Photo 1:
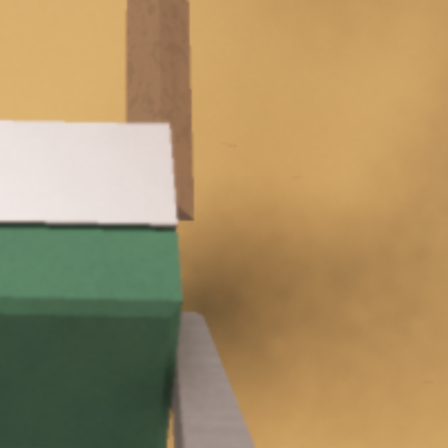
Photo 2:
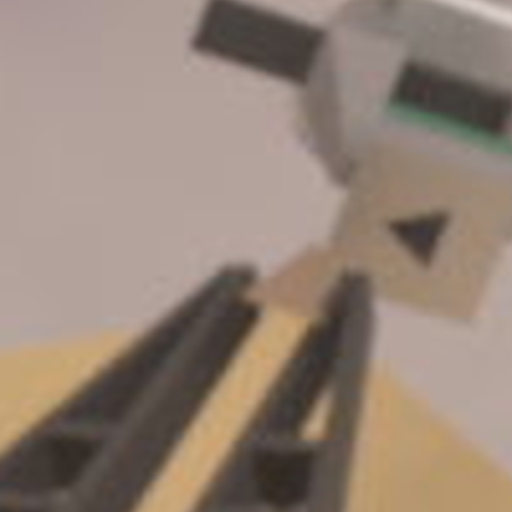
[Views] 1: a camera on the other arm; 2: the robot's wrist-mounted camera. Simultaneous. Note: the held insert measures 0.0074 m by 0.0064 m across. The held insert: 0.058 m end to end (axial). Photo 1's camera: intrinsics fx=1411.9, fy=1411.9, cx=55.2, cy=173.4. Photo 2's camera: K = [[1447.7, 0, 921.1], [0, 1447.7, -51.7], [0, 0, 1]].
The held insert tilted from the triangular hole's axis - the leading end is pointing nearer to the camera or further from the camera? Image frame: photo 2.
further
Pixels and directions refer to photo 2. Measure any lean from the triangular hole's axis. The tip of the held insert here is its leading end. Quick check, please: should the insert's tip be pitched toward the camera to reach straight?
Yes
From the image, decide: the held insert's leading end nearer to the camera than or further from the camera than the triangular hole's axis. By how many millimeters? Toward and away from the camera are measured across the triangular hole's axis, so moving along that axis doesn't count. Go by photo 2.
further, 7 mm
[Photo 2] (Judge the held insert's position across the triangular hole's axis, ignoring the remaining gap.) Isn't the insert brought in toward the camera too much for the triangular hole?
No
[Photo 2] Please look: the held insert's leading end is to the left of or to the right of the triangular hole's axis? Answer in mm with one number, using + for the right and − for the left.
-12
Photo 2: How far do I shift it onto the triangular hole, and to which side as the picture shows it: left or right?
12 mm to the right
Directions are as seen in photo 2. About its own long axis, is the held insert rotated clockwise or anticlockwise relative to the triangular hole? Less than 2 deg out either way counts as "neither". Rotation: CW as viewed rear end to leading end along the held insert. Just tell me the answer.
anticlockwise
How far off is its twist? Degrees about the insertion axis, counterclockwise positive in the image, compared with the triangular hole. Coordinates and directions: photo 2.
+27
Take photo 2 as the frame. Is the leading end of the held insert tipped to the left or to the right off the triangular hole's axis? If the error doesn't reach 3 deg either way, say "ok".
ok
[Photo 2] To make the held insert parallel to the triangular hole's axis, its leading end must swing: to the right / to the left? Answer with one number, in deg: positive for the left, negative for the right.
-1
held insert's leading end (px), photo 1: [160, 210]
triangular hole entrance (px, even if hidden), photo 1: [54, 200]
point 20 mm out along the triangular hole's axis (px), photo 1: [57, 78]
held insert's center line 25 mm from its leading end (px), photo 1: [158, 20]
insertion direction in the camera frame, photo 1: [-0.01, 0.66, -0.75]
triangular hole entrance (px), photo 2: [420, 234]
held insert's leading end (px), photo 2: [306, 277]
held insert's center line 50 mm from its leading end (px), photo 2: [293, 285]
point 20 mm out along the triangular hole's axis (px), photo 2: [409, 285]
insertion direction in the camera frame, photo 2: [-0.26, -0.11, 0.96]
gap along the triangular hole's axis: 7 mm
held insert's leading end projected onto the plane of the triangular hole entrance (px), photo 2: [314, 260]
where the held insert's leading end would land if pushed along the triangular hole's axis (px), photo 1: [163, 256]
